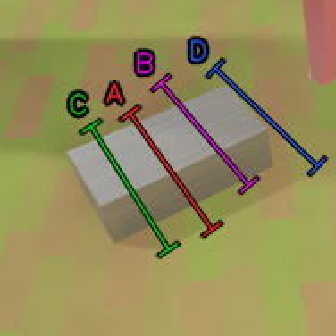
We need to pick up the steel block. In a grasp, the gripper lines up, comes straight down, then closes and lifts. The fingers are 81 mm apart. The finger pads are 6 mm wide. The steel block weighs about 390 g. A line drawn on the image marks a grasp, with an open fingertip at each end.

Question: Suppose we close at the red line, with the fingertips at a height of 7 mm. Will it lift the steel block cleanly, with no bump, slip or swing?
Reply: Yes
